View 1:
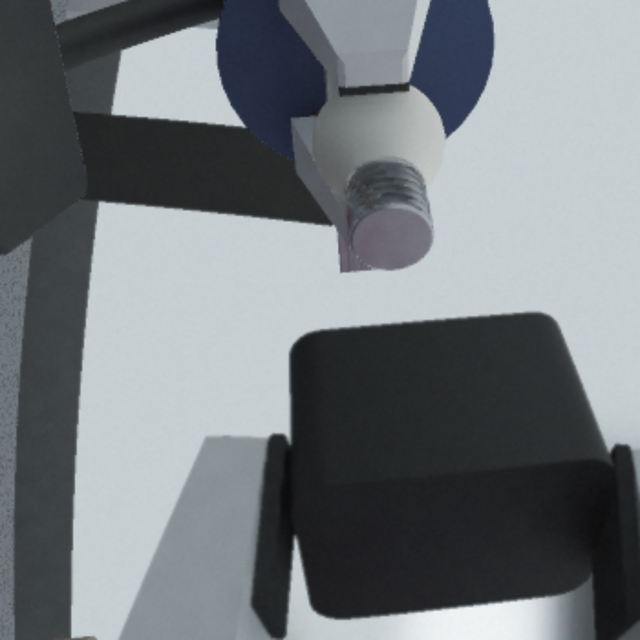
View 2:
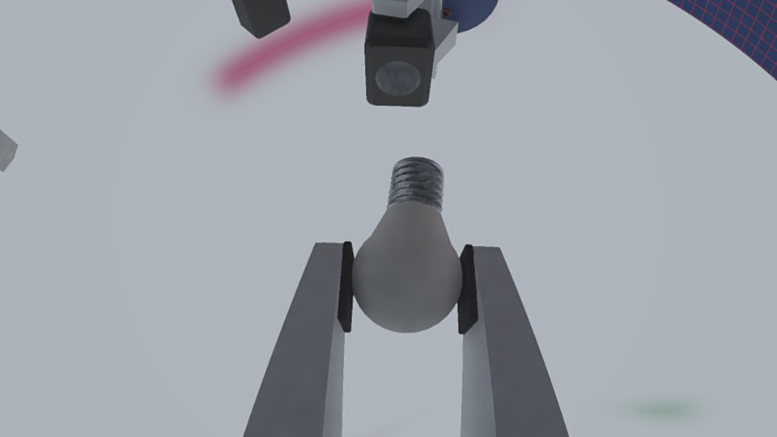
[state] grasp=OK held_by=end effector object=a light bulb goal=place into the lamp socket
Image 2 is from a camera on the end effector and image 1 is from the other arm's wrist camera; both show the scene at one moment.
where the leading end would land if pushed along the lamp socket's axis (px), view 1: (425, 416)
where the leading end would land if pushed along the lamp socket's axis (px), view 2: (414, 79)
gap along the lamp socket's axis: 39.8 mm
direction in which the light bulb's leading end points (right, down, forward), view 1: [0.08, 0.75, -0.66]
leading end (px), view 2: (418, 171)
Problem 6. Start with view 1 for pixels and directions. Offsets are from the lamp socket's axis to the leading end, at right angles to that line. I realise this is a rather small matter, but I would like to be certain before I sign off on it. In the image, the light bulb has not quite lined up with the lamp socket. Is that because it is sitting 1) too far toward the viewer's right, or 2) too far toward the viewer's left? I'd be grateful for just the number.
2
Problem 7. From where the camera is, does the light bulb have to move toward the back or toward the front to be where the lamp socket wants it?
front
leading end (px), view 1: (392, 240)
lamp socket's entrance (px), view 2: (398, 79)
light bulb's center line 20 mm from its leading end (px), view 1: (382, 170)
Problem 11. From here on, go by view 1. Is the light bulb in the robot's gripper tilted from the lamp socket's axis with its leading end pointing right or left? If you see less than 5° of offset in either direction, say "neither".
neither
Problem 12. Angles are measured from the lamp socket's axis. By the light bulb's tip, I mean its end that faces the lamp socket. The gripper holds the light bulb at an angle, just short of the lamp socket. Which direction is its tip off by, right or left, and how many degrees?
Left, 2 degrees
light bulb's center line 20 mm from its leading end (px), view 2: (411, 239)
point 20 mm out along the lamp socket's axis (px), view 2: (397, 119)
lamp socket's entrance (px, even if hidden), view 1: (427, 382)
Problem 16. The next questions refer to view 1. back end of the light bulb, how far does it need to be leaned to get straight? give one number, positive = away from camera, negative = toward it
+6°
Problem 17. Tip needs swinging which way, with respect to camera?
Toward the camera.
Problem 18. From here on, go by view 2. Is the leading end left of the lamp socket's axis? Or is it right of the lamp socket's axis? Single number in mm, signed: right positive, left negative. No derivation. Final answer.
5.6
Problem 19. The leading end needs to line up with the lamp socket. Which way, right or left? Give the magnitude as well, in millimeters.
5.6 mm left
